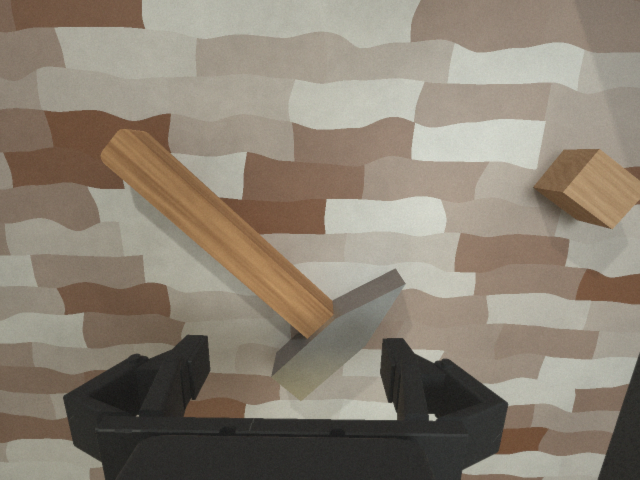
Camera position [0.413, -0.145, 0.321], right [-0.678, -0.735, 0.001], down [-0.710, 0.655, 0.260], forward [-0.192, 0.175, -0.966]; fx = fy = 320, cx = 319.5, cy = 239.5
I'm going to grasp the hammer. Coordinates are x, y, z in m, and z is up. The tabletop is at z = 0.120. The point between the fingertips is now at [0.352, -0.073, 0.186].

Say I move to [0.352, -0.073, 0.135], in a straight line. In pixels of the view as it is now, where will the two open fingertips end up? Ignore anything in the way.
[235, 304] and [366, 307]

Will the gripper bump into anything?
Yes

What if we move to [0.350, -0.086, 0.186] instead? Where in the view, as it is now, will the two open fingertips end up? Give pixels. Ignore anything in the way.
[230, 339] and [404, 342]

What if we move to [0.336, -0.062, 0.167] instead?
[227, 362] and [376, 364]
